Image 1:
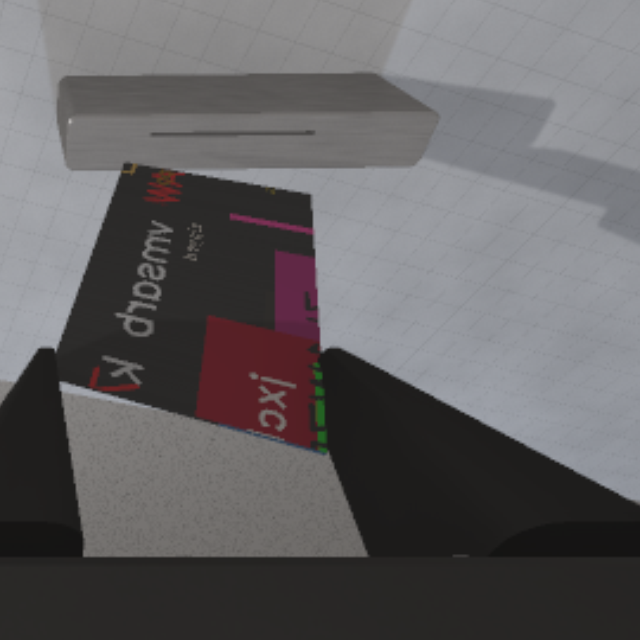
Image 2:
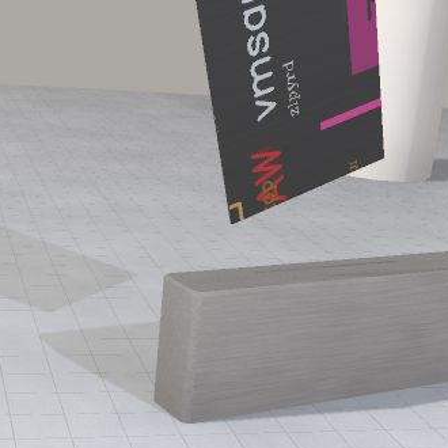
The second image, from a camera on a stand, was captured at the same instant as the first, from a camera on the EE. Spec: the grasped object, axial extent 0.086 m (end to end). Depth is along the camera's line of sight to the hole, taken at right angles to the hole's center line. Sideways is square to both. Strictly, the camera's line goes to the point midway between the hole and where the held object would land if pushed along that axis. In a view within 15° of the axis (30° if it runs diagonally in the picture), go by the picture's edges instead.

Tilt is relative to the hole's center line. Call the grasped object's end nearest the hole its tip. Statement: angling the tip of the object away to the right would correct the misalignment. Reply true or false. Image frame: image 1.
false
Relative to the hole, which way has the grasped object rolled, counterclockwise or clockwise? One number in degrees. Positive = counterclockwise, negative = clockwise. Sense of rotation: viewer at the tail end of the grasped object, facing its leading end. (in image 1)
-1
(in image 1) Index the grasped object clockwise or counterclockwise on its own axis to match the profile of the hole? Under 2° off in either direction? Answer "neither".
neither
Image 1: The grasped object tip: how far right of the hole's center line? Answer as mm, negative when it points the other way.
-12.0
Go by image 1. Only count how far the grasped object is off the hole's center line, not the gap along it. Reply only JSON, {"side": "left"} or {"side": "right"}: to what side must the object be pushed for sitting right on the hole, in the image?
{"side": "right"}
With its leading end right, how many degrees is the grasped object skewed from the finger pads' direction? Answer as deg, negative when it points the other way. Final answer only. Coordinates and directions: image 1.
20
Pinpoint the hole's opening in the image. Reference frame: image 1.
(232, 133)
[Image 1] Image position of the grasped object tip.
(213, 178)
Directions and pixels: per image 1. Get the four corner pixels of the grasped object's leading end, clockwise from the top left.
(129, 162), (306, 192), (305, 195), (128, 164)
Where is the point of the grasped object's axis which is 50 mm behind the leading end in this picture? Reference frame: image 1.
(196, 290)
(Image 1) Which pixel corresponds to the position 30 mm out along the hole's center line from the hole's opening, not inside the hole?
(266, 176)
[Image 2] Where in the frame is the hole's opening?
(327, 266)
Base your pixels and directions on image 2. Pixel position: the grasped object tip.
(309, 190)
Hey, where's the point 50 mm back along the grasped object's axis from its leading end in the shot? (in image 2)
(291, 20)
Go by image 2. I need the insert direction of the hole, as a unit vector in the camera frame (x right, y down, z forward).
[-0.07, 0.94, 0.33]
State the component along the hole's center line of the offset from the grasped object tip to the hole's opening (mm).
24.8 mm
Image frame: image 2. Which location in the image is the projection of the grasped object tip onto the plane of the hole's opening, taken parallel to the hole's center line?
(299, 272)
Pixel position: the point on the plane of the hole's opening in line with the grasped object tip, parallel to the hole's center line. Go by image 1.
(191, 142)
